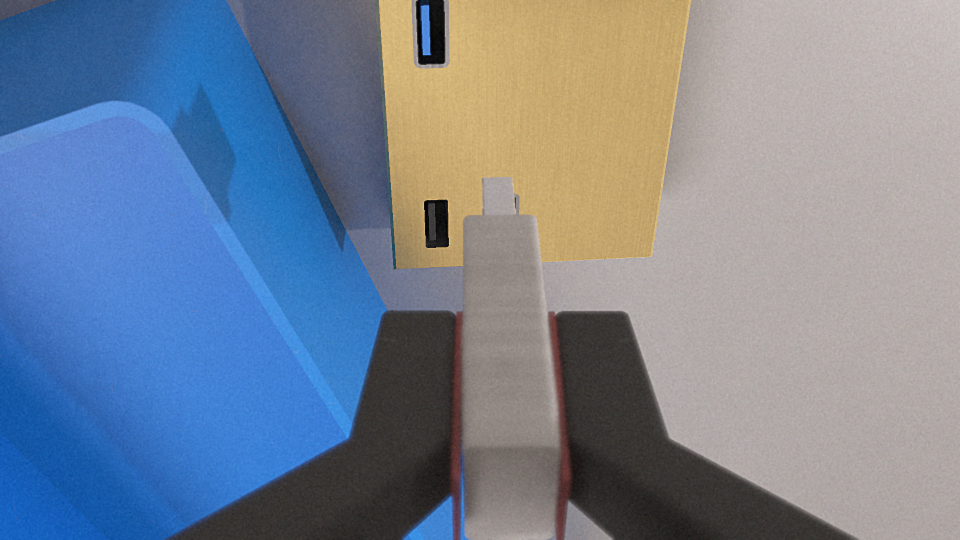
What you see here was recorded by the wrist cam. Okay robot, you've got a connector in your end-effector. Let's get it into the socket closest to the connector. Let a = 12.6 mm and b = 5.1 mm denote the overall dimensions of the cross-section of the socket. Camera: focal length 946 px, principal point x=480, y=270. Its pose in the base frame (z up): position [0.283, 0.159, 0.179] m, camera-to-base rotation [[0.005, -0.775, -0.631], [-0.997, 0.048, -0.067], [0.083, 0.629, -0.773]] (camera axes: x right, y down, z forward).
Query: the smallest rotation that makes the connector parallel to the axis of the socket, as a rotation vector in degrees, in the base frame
[4, -2, 0]
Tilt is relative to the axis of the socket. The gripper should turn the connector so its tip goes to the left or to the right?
So the tip goes to the left.
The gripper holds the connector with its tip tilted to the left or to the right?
The tip is tilted to the right.
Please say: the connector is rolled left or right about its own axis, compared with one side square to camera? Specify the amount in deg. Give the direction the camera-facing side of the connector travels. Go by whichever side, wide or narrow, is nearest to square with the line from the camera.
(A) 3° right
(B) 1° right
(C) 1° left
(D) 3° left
A
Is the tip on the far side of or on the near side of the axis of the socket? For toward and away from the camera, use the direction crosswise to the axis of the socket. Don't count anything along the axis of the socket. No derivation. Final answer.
Far side
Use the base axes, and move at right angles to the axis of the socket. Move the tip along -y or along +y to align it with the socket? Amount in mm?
+y, 7.7 mm
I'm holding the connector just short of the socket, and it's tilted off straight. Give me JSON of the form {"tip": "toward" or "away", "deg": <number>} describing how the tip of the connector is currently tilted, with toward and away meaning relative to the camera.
{"tip": "away", "deg": 2}
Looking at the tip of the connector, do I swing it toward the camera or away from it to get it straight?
Toward
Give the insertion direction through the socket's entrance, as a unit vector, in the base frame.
[0.00, 0.00, -1.00]
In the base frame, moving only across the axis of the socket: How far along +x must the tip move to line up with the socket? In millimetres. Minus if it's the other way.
7.4
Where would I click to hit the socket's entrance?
x=430, y=32
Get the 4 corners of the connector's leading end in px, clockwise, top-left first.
x=481, y=176, x=512, y=176, x=511, y=243, x=481, y=243
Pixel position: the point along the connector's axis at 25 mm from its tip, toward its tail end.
x=502, y=318
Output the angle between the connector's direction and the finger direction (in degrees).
2°
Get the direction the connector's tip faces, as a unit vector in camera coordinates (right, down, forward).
[-0.01, -0.60, 0.80]
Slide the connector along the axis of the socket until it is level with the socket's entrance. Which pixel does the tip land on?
x=473, y=68
